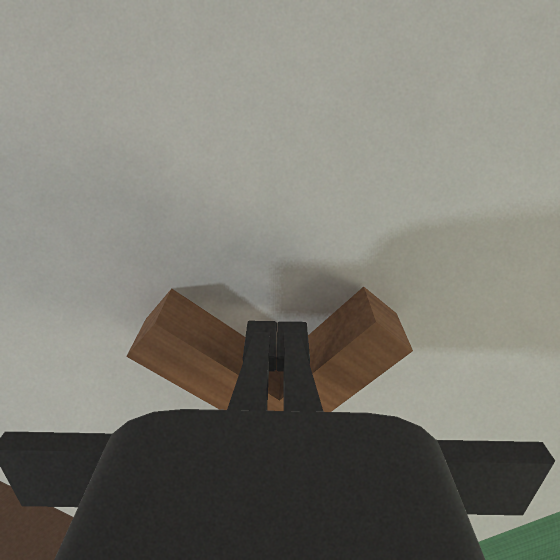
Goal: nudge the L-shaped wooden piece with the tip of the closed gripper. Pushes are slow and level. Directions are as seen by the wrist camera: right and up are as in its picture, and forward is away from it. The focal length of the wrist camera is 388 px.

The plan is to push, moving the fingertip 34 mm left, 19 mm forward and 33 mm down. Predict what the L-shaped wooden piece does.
It slides, and turns counterclockwise by about 40° (seen from above).

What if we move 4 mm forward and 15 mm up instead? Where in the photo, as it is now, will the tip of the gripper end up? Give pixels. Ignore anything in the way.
(277, 287)

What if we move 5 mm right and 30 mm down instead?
(288, 406)
